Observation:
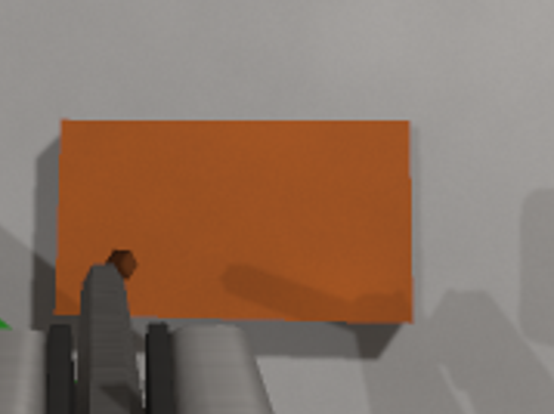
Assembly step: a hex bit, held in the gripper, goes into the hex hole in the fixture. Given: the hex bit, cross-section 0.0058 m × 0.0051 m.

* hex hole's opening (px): [121, 264]
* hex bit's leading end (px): [103, 282]
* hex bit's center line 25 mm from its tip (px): [105, 326]
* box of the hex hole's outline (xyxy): [105, 249, 137, 279]
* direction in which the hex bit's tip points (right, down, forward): [-0.03, -0.07, 1.00]

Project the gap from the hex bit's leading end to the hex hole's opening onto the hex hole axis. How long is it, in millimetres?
Hard to tell from nearly end-on: about 44 to 63 mm. A look from the side would help.
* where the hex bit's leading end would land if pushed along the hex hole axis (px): [134, 284]

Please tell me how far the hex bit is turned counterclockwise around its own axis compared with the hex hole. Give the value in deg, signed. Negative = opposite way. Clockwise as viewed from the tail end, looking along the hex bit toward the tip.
+2

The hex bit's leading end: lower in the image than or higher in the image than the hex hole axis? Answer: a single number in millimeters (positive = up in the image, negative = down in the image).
-3.8

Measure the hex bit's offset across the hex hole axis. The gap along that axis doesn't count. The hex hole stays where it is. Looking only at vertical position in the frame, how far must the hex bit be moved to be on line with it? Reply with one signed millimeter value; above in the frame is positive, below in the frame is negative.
+3.8 mm

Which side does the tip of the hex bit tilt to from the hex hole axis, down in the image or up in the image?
up

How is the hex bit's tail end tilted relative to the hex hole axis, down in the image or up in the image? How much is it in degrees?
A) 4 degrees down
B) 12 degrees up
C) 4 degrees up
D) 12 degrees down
D

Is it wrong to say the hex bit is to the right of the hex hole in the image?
No

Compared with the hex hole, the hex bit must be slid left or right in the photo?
Left

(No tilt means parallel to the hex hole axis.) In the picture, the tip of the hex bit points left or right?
left

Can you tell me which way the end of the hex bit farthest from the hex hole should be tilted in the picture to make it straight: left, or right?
Left
